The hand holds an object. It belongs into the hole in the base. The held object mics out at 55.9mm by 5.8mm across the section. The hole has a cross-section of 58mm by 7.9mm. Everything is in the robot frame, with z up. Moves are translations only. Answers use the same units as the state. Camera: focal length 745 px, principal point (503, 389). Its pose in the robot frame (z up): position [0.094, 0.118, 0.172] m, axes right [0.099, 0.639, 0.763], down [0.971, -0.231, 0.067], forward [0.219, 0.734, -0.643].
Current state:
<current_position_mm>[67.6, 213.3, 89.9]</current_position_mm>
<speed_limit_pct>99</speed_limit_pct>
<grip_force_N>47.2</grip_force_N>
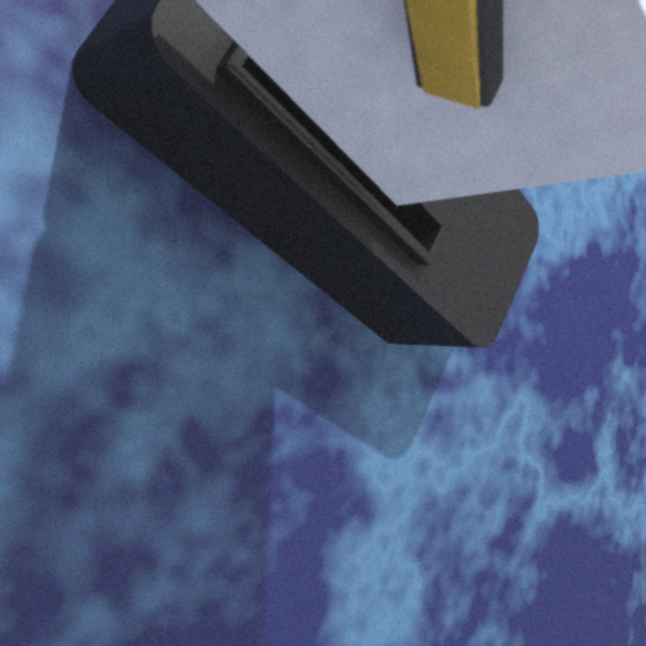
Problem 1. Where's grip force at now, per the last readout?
47.2 N
